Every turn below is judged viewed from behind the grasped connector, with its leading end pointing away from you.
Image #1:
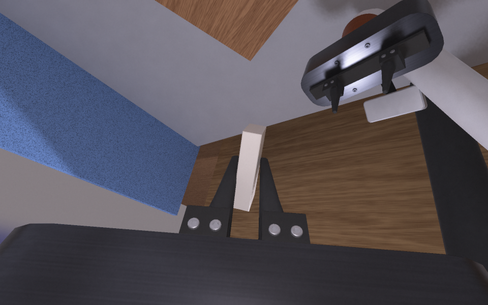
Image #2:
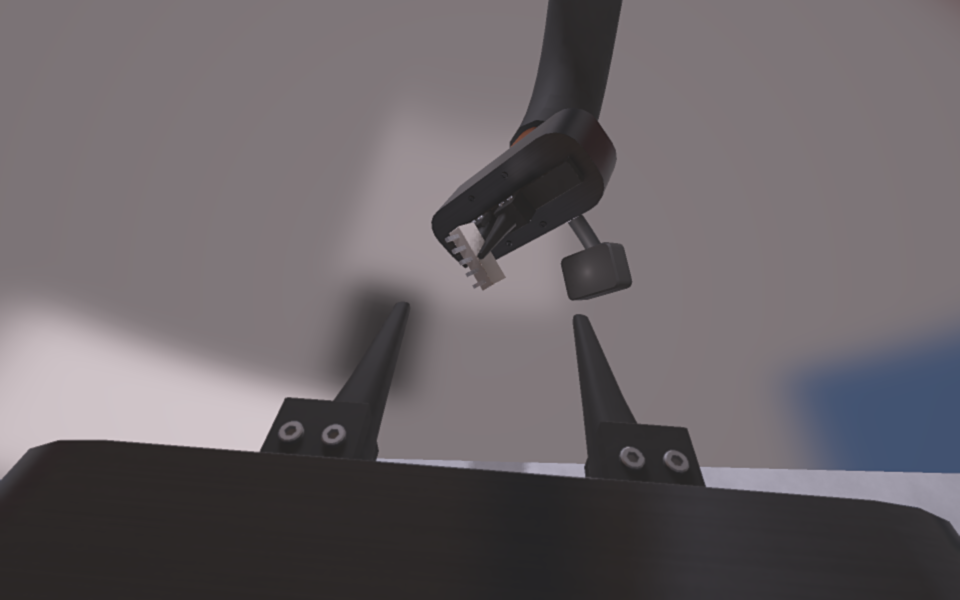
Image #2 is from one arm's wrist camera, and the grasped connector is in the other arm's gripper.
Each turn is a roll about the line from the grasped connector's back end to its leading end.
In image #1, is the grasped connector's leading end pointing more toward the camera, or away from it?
Away
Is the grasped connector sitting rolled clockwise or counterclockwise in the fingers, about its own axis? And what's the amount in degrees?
5 degrees clockwise
